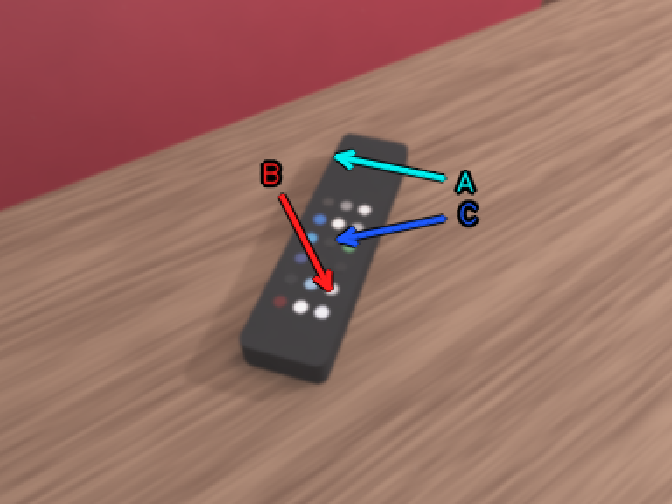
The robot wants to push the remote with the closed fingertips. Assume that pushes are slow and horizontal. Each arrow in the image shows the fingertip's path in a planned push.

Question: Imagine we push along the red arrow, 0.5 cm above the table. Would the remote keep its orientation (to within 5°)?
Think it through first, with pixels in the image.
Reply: The push goes from (282, 196) to (328, 288).
In the image, it goes mostly down.
The center of mass is at (336, 239).
The push's line passes left of the center of mass.
Pushing down, left of the center of mass, turns it counterclockwise.
Answer: No
